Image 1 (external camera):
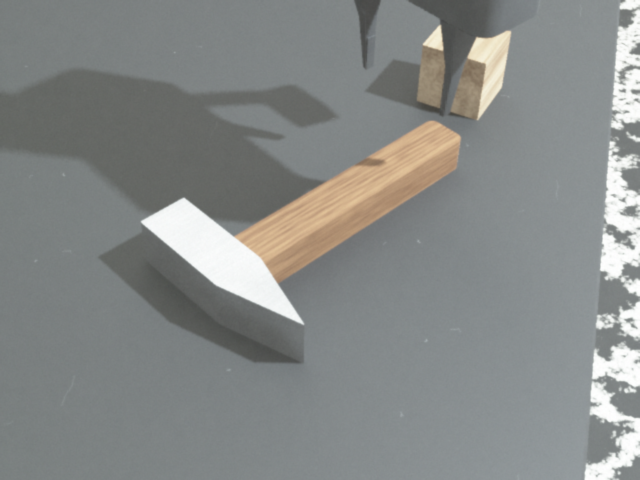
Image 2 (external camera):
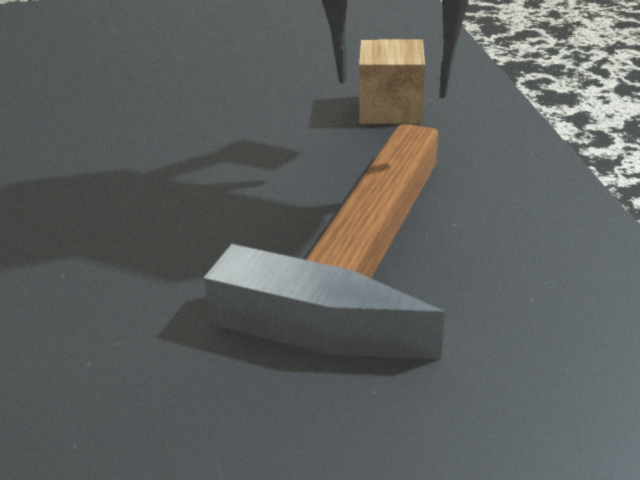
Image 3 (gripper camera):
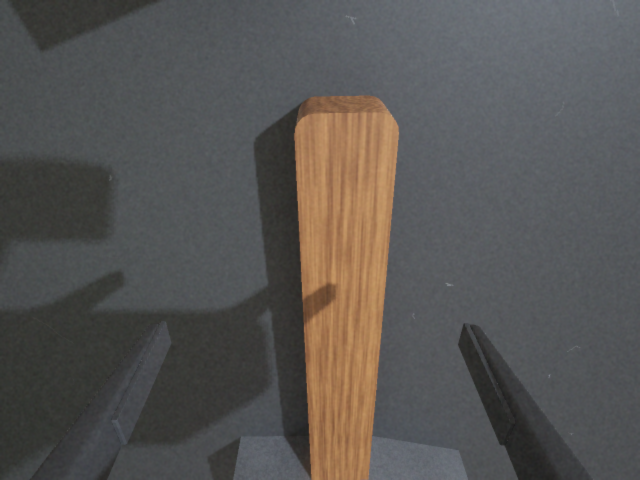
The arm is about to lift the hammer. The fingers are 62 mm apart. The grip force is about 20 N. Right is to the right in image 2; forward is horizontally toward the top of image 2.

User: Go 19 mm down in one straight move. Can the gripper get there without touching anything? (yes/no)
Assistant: yes
